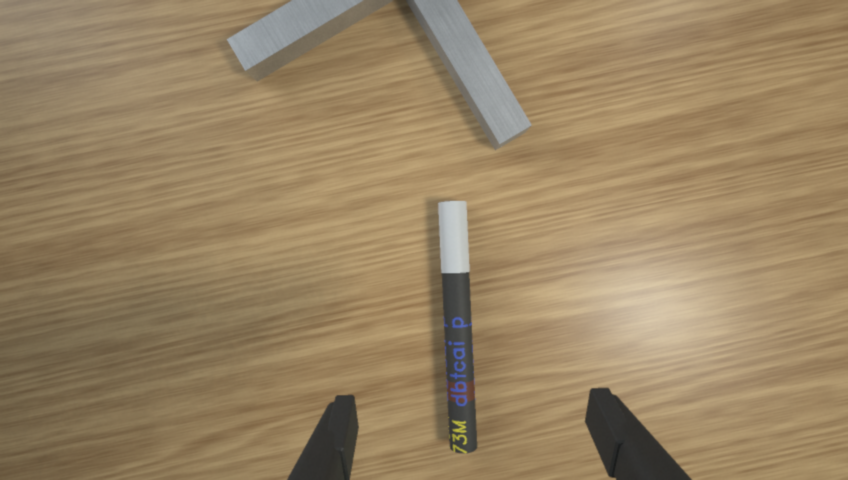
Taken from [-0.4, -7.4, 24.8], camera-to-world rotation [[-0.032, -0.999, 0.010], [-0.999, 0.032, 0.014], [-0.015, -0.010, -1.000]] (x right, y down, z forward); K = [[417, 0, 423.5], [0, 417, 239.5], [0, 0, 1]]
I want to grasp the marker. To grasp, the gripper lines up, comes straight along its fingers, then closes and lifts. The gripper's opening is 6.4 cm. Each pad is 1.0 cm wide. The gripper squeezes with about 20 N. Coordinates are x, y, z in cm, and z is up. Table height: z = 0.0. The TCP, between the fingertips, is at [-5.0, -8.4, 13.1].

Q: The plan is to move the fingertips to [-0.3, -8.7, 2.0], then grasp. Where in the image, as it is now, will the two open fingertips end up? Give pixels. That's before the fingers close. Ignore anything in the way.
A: [395, 243] and [512, 239]

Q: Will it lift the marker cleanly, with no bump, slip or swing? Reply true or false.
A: false

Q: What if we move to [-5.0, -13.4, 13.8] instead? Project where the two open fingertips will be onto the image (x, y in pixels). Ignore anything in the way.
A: [542, 416] and [789, 409]

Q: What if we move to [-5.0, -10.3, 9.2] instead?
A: [425, 367] and [596, 362]
